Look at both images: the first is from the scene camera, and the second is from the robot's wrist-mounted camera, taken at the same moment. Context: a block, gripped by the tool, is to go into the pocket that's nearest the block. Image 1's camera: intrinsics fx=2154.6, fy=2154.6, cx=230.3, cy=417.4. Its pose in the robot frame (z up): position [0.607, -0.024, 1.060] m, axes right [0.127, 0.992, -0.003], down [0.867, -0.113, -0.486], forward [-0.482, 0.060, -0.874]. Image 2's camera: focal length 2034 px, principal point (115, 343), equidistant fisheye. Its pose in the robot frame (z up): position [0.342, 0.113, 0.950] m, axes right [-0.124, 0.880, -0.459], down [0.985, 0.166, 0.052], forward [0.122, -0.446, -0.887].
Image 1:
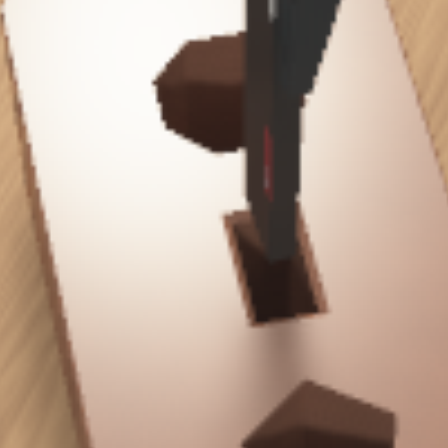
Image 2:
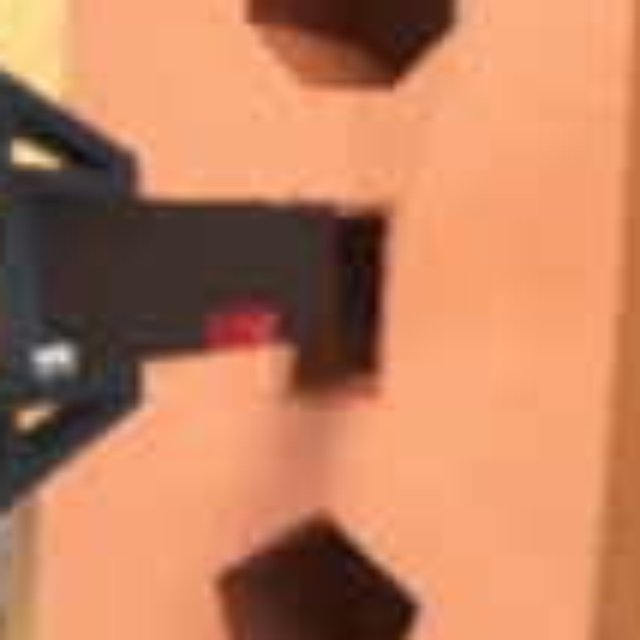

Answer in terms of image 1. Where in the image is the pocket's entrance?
(274, 263)

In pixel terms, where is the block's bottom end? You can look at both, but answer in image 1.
(269, 224)

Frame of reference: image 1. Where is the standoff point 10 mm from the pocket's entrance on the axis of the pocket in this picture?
(275, 235)

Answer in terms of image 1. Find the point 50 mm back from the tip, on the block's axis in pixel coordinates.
(273, 70)

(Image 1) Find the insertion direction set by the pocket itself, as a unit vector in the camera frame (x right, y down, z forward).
[0.00, 0.49, 0.87]

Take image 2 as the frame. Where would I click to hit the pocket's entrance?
(334, 304)

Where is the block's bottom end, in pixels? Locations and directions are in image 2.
(317, 269)

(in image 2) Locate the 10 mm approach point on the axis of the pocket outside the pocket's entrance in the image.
(307, 307)

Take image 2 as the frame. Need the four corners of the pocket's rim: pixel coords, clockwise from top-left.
(295, 210), (383, 216), (372, 400), (285, 391)

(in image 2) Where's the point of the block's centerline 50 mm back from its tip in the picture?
(152, 278)

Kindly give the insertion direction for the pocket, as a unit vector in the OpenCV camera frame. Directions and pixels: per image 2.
[0.46, -0.05, 0.89]

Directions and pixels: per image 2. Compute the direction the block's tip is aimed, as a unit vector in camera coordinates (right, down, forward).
[0.46, -0.05, 0.89]

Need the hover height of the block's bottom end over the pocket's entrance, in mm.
6.9 mm

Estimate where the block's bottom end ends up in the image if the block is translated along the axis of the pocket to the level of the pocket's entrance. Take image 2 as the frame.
(335, 269)

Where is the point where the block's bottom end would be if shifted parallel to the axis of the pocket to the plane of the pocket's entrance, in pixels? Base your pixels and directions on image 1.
(269, 243)

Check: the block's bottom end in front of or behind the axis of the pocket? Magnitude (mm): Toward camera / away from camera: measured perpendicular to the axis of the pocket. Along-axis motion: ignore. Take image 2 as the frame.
in front, 0.6 mm

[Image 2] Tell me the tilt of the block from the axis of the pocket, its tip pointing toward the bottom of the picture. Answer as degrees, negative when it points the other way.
0

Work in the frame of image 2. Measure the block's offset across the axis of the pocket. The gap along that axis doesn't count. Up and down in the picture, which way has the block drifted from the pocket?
Up

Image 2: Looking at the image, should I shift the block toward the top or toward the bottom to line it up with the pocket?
Shift it toward the bottom of the image.

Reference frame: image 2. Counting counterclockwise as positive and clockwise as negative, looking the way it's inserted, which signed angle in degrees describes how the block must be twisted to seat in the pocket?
-4°

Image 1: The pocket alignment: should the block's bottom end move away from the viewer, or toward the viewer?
toward

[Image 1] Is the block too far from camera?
Yes

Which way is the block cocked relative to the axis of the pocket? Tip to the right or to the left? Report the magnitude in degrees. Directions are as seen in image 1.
0 degrees
